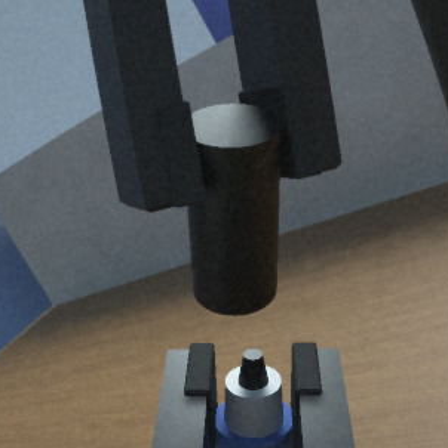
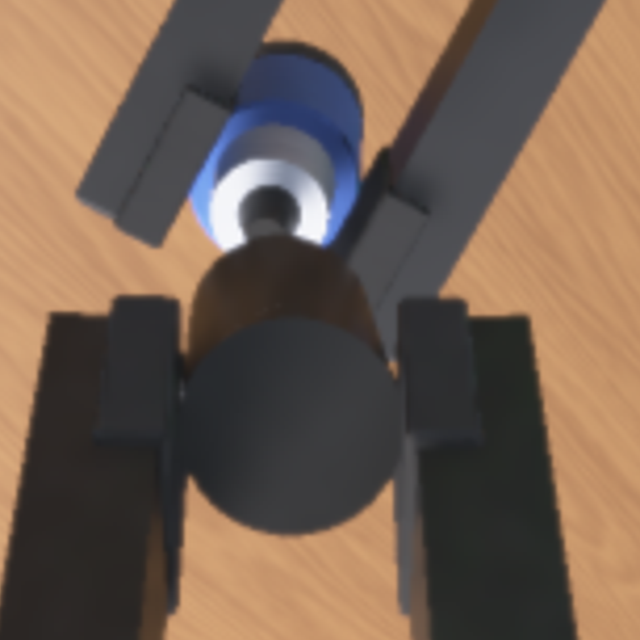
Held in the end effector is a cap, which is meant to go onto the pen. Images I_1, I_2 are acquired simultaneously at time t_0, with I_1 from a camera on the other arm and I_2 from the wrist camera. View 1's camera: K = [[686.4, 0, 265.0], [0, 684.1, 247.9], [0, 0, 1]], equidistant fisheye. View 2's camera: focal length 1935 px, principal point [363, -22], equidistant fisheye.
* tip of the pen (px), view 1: [252, 354]
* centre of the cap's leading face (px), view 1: [234, 288]
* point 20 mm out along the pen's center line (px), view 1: [251, 281]
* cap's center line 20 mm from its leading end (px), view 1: [233, 215]
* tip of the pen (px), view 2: [265, 237]
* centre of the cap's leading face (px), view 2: [280, 323]
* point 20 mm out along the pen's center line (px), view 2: [254, 300]
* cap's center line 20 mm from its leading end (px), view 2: [285, 368]
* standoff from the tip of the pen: 16.8 mm
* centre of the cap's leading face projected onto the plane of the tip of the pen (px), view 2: [287, 268]
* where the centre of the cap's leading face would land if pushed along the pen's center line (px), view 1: [236, 349]
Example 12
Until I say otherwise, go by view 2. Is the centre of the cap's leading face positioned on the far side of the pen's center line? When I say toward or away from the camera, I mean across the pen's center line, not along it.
yes
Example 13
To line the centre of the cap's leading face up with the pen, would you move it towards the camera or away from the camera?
towards
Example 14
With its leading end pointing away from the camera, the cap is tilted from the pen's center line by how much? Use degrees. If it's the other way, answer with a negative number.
+9.5
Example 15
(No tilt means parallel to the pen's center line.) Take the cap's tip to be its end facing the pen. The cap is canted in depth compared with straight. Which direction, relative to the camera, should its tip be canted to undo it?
Toward the camera
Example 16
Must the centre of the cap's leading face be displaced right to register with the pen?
no
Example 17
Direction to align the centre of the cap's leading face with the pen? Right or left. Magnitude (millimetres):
3.0 mm left
